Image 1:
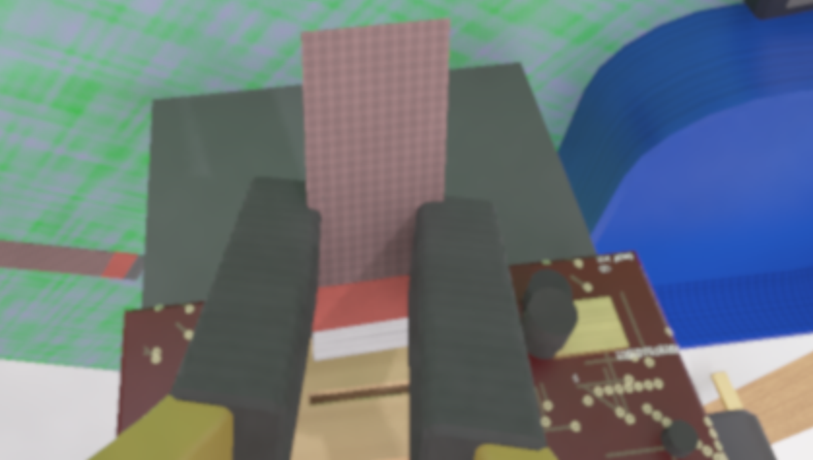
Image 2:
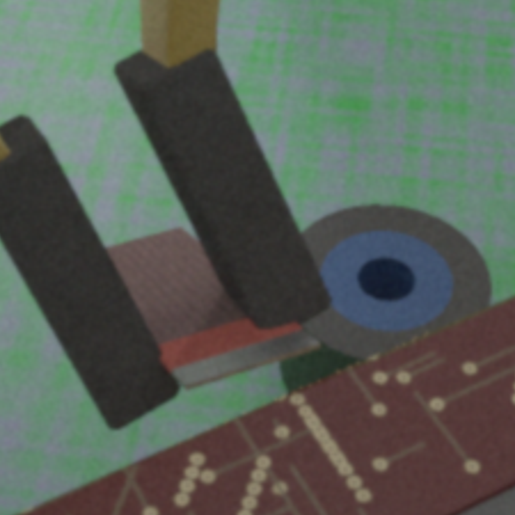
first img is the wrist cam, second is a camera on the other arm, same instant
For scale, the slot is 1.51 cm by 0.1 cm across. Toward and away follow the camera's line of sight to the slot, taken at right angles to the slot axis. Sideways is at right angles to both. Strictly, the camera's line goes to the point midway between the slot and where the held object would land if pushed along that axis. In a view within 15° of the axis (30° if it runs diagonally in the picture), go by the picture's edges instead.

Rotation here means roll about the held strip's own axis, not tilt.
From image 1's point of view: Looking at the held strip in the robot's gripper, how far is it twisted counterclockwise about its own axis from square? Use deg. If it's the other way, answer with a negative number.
17
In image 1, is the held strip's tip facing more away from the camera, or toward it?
away
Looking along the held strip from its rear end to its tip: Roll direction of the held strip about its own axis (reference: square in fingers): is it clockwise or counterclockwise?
counterclockwise
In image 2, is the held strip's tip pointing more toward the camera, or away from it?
toward
